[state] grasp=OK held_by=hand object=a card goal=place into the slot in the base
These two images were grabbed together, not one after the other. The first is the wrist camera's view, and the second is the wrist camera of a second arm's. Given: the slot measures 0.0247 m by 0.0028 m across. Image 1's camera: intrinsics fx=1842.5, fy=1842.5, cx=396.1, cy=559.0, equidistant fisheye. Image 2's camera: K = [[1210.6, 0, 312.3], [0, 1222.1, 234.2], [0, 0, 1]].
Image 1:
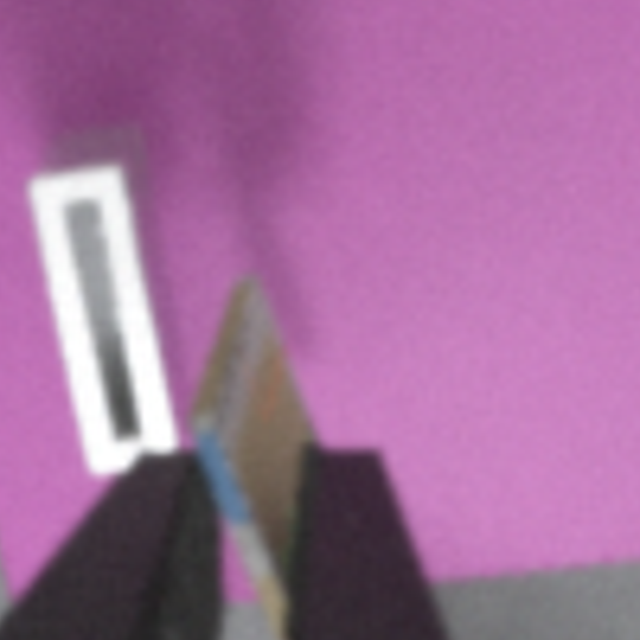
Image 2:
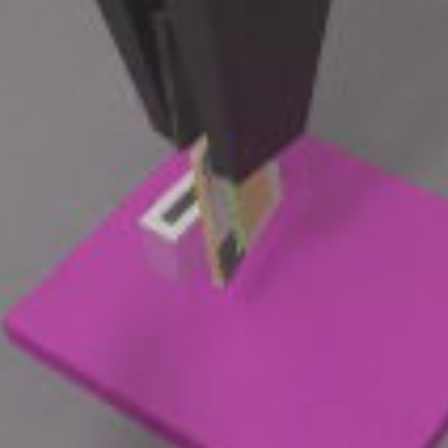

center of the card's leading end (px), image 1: [288, 387]
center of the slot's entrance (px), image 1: [104, 326]
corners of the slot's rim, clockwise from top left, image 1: [65, 206], [94, 202], [143, 439], [114, 443]
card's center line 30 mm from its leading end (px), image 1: [253, 538]
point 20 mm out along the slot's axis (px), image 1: [72, 419]
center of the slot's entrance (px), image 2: [207, 178]
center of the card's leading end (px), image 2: [249, 240]
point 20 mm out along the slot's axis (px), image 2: [195, 102]
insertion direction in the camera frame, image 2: [0.05, 0.65, 0.76]
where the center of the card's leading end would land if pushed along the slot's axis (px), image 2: [249, 242]
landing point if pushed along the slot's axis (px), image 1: [288, 384]

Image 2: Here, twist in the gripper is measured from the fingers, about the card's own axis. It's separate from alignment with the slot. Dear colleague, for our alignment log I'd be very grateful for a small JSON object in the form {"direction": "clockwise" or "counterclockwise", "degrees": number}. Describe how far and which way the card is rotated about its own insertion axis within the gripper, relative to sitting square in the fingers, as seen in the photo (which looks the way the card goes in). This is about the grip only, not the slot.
{"direction": "counterclockwise", "degrees": 18}

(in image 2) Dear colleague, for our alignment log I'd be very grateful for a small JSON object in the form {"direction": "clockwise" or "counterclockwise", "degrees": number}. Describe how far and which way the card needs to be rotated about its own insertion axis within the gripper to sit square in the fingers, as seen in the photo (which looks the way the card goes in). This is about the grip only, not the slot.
{"direction": "clockwise", "degrees": 18}

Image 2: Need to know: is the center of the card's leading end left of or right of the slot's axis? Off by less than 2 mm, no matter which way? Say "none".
right

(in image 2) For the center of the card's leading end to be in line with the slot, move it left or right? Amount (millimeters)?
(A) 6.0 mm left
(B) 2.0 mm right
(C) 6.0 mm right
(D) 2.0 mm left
A

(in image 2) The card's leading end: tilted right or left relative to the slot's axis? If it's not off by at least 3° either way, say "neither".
neither

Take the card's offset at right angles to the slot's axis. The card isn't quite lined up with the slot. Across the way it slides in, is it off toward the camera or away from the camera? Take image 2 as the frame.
toward

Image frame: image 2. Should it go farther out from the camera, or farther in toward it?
Farther out from the camera, 17.4 mm.

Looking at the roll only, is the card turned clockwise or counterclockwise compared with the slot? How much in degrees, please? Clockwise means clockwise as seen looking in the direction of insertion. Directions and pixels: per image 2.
counterclockwise, 11°

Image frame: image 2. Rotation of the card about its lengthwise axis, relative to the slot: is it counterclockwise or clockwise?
counterclockwise

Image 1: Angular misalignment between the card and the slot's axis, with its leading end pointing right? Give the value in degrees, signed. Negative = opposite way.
3

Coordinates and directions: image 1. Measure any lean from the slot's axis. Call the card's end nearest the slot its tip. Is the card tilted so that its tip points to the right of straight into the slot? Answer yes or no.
yes

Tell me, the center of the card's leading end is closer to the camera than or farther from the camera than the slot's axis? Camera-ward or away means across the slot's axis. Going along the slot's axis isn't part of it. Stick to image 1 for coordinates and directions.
farther

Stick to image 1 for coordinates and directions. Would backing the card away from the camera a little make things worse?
Yes
